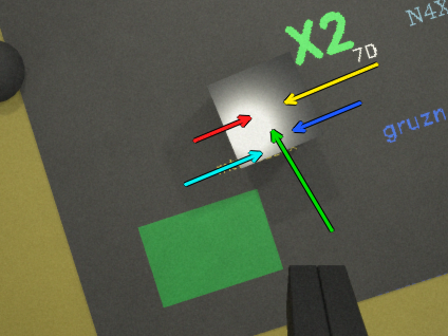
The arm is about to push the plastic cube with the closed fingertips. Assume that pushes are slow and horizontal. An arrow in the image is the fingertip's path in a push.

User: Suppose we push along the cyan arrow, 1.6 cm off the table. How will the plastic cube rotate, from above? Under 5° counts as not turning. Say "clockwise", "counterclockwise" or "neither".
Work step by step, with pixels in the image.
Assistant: The push goes from (185, 184) to (260, 153).
In the image, it goes mostly right.
The center of mass is at (263, 112).
The push's line passes below the center of mass.
Pushing right, below the center of mass, turns it counterclockwise.
Answer: counterclockwise
